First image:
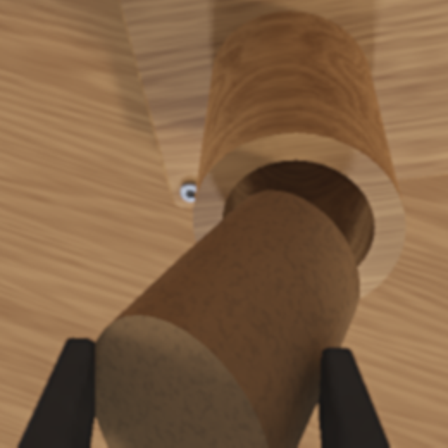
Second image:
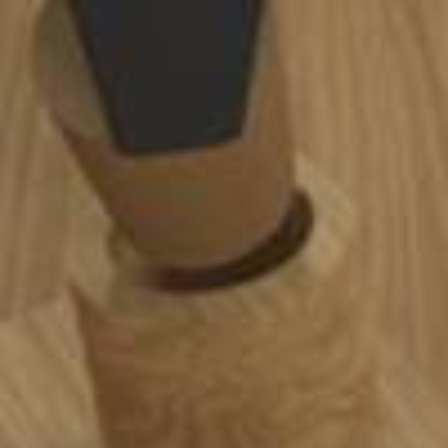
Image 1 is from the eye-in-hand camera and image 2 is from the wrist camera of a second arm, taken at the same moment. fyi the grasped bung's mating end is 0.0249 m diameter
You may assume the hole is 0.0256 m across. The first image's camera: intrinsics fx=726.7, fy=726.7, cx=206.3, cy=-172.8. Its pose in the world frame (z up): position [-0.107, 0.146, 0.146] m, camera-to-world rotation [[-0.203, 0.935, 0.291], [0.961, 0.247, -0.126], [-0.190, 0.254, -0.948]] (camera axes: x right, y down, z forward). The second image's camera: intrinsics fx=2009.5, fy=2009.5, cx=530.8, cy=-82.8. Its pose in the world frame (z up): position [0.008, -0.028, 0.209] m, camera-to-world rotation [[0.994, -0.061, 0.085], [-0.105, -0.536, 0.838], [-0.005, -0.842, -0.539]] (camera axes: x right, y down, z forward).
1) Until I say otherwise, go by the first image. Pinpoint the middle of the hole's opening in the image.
(297, 225)
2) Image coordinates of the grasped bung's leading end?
(291, 261)
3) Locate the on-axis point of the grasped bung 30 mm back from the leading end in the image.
(187, 407)
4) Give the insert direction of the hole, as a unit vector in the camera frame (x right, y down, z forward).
[0.08, -0.23, 0.97]
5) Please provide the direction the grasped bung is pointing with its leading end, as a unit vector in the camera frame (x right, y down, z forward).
[0.52, -0.09, 0.85]
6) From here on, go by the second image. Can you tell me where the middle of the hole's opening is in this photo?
(211, 229)
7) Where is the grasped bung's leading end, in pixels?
(201, 181)
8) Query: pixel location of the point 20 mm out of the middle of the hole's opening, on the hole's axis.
(188, 90)
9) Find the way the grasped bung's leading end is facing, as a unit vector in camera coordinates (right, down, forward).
[0.03, 0.58, 0.82]
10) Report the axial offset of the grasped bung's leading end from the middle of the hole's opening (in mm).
7.9 mm
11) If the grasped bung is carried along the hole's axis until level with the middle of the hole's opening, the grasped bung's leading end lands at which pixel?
(210, 235)
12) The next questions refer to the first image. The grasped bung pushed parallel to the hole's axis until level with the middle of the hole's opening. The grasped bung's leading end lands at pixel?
(290, 223)
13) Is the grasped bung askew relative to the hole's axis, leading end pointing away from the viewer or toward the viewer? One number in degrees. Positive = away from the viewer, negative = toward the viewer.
9
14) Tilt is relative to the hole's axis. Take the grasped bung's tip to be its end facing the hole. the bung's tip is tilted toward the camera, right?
no
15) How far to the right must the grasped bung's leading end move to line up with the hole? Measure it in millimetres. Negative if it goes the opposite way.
1.3
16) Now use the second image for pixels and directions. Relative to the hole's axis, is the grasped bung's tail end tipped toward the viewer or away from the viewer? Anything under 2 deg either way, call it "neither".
Toward
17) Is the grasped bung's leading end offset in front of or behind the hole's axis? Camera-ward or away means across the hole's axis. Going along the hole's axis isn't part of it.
In front
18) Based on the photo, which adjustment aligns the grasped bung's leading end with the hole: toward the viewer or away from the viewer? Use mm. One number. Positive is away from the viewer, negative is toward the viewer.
1.3
